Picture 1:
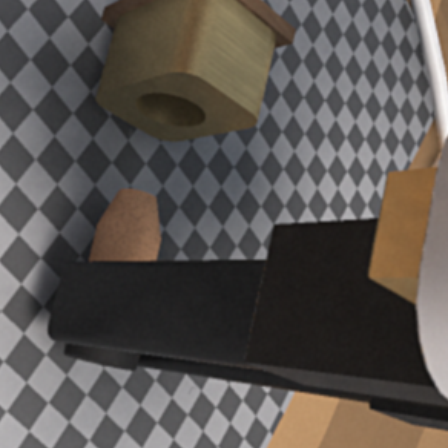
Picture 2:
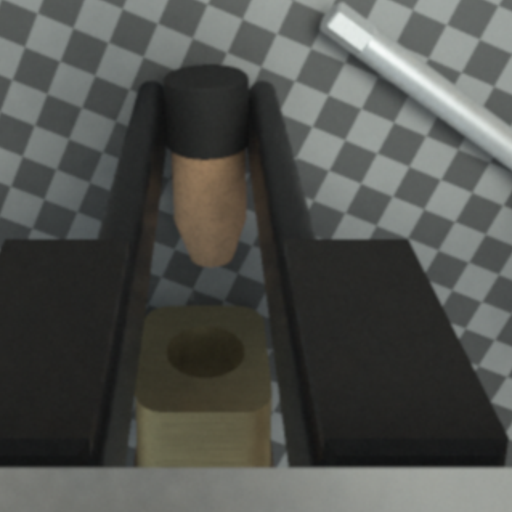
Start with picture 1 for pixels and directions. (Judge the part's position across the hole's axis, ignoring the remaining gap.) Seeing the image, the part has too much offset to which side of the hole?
The left
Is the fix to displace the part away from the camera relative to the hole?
No
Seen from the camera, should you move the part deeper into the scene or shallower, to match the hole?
Shallower
